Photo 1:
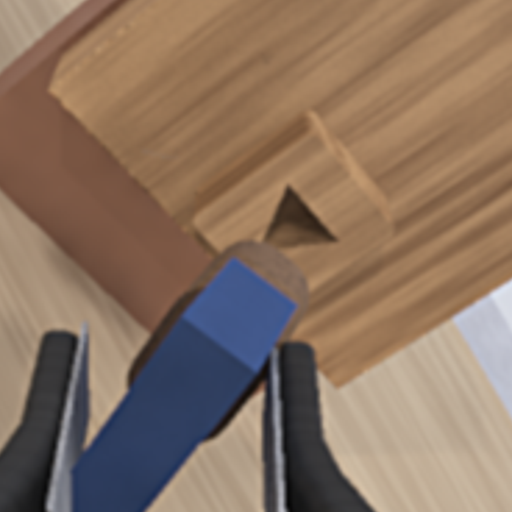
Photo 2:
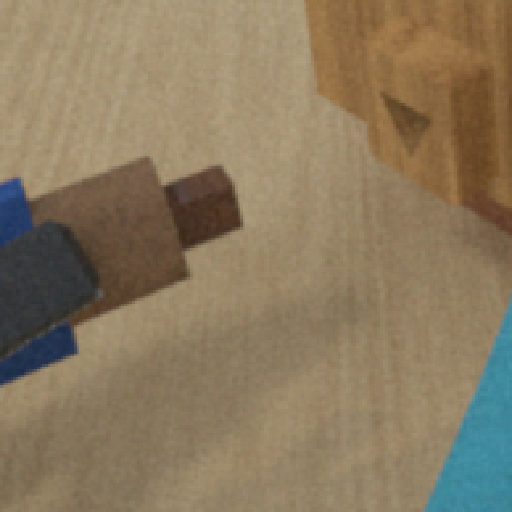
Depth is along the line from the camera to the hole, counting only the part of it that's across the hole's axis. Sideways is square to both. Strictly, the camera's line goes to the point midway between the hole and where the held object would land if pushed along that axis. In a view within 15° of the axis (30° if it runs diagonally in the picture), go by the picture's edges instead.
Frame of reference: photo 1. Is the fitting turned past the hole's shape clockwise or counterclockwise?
counterclockwise
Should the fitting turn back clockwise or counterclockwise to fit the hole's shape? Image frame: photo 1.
clockwise
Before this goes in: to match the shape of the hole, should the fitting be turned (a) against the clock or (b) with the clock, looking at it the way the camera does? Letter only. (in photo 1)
b
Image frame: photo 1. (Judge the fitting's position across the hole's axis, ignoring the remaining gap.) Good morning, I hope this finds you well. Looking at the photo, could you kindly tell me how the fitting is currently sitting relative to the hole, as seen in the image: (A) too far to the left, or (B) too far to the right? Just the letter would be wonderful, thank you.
A
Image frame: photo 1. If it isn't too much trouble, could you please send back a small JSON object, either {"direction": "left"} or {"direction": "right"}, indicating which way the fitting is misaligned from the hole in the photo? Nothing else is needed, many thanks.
{"direction": "left"}
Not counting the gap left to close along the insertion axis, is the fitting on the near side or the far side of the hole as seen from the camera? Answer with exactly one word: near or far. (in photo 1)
near
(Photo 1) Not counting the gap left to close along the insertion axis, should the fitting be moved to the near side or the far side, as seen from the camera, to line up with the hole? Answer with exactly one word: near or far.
far
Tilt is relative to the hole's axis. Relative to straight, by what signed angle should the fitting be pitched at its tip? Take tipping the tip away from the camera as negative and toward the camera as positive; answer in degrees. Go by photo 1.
+14°
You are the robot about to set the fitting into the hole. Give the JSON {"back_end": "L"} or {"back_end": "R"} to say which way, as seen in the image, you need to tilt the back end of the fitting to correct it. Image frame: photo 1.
{"back_end": "R"}
